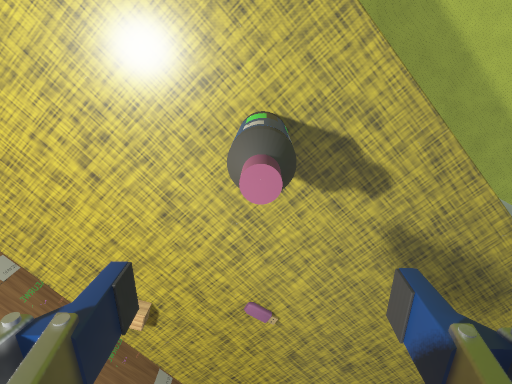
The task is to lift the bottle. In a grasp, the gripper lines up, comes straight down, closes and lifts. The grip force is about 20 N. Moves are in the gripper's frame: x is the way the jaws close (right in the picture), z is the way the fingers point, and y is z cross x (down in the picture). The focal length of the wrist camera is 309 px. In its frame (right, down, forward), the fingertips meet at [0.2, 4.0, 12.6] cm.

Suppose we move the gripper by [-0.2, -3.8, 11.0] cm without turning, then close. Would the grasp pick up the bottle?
No.

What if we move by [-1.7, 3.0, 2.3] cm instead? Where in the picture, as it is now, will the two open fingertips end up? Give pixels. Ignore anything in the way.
[128, 303] and [329, 309]

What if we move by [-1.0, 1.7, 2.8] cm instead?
[141, 276] and [343, 281]

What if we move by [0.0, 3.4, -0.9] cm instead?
[138, 364] and [384, 372]

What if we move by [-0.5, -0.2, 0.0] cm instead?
[123, 281] and [378, 287]

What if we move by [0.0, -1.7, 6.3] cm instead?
[174, 192] and [353, 195]

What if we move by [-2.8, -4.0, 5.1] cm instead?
[110, 158] and [310, 161]
